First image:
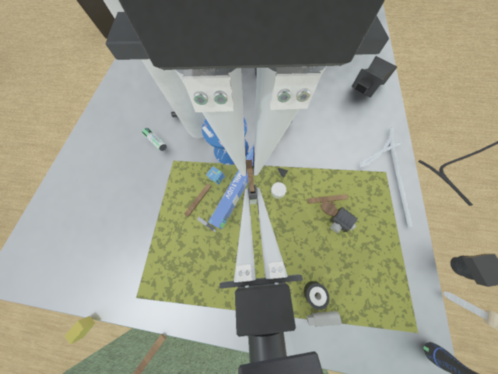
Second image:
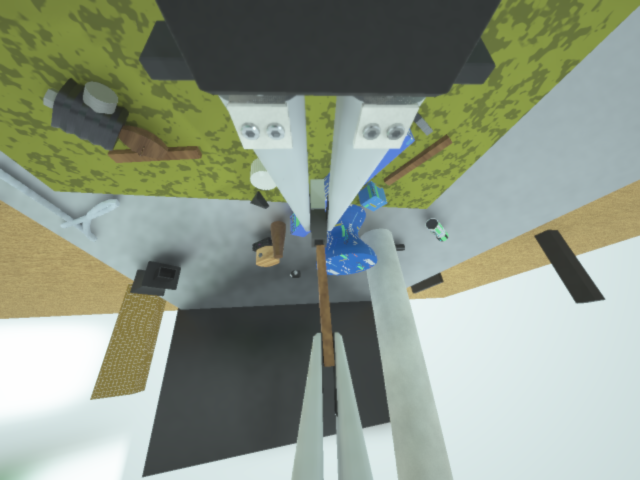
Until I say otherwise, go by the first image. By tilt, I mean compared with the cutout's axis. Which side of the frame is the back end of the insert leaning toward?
Left

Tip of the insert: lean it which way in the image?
Left
